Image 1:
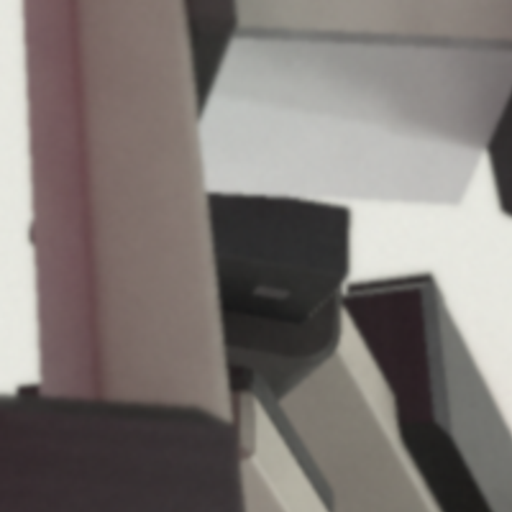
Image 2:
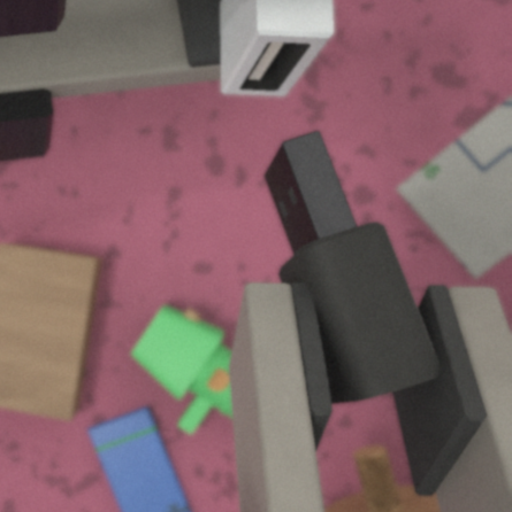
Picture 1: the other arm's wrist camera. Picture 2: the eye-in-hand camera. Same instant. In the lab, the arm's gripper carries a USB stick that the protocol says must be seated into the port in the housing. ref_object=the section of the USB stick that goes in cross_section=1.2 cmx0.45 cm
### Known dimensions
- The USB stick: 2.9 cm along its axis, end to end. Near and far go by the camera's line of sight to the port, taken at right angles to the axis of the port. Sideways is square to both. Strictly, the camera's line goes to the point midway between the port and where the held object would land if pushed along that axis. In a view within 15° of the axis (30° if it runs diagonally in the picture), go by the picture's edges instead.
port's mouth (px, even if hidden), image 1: [290, 138]
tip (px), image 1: [248, 223]
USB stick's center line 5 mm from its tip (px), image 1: [231, 246]
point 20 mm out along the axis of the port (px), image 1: [226, 334]
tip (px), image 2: [289, 152]
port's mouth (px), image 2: [273, 68]
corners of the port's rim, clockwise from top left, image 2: [268, 41], [312, 43], [277, 91], [238, 89]
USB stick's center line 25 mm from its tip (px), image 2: [366, 353]
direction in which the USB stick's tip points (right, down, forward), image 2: [-0.30, -0.94, 0.17]
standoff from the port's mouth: 11 mm
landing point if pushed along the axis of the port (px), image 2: [287, 69]
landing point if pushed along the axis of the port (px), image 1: [283, 113]

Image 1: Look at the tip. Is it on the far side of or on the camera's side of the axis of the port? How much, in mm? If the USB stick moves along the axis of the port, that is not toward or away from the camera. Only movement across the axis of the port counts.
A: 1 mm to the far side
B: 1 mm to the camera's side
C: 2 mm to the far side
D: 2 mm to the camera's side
C

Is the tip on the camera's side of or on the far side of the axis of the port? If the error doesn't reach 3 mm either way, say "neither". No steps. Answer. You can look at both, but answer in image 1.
neither

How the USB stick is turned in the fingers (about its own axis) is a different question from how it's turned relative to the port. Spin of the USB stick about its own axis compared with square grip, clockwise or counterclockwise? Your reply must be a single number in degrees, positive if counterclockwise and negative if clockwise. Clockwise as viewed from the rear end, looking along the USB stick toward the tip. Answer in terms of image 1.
-0.2

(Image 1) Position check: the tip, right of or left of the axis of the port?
left

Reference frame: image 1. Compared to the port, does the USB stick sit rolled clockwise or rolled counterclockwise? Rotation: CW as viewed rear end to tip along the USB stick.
counterclockwise

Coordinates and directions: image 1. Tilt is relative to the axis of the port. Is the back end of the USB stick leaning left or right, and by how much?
Left, 6.1°

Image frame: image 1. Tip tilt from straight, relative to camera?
18.0° toward the camera.

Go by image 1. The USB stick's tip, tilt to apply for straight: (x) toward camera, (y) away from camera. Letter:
y

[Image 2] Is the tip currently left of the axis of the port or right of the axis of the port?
right

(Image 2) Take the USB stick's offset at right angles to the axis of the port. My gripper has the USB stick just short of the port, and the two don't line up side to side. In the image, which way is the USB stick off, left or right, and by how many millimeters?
Right, 2 mm
